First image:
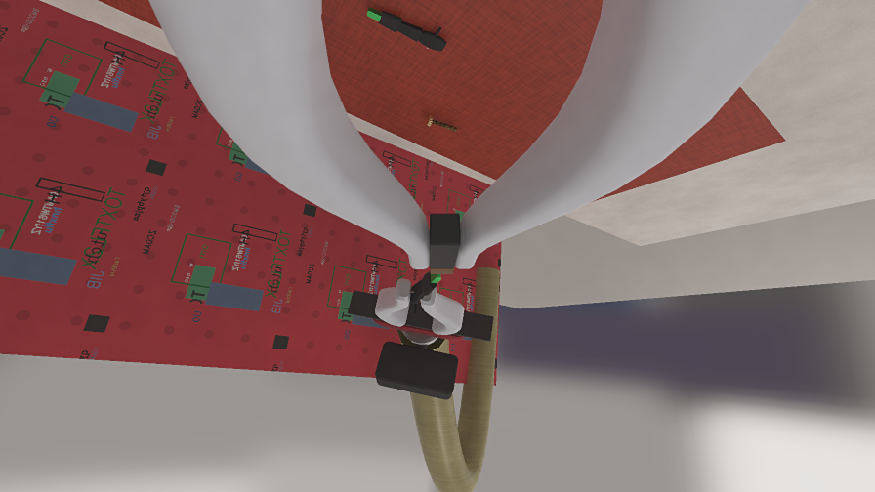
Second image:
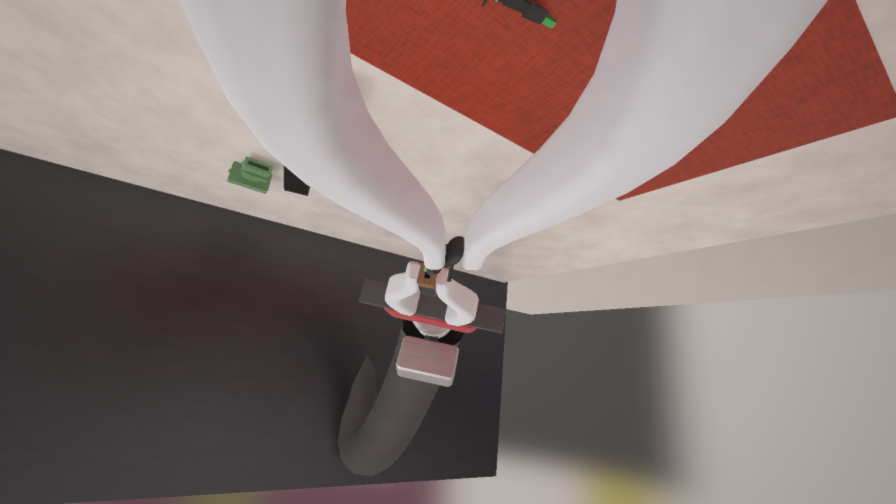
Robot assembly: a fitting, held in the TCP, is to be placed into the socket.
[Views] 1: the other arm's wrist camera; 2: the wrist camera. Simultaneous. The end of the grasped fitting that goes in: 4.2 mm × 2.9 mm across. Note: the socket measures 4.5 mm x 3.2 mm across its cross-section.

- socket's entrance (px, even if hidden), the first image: (441, 261)
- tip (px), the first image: (438, 274)
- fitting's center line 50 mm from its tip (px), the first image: (413, 295)
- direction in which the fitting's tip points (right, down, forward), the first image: [0.29, -0.34, -0.89]
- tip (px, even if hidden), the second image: (427, 267)
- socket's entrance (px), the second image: (427, 274)
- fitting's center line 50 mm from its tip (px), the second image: (460, 247)
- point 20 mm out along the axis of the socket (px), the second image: (426, 265)
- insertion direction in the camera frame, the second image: [-0.02, 0.30, 0.95]
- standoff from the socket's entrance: 19 mm
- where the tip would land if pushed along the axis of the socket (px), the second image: (428, 276)
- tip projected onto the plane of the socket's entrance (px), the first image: (439, 263)

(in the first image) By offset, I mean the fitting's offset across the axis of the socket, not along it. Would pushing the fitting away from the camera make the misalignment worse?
No

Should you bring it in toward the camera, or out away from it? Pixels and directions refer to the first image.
Out away from it

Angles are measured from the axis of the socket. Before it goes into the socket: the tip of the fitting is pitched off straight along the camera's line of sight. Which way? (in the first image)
Away from the lens

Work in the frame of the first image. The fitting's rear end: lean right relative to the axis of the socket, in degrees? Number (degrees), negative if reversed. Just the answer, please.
-16

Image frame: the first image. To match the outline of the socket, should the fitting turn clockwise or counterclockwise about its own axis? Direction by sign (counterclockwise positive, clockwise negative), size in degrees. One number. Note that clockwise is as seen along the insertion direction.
-3

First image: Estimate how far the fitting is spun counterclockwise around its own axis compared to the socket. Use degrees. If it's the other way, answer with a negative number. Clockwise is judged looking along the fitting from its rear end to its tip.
+3

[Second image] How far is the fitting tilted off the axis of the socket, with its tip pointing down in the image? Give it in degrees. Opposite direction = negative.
-5
